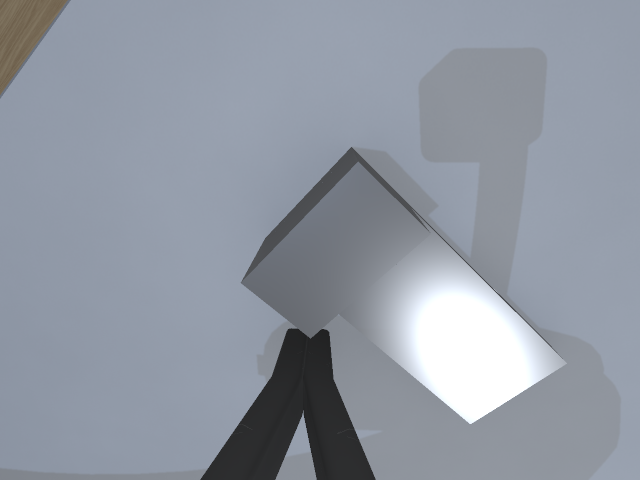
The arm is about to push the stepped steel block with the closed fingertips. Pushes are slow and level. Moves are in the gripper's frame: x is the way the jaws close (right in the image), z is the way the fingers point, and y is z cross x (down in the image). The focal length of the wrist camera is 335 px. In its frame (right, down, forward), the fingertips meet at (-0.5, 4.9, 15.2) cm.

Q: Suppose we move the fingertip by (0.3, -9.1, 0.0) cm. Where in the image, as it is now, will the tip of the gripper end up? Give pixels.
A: (313, 139)

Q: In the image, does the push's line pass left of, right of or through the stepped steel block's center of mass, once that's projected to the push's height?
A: Left of it

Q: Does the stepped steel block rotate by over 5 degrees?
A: Yes.
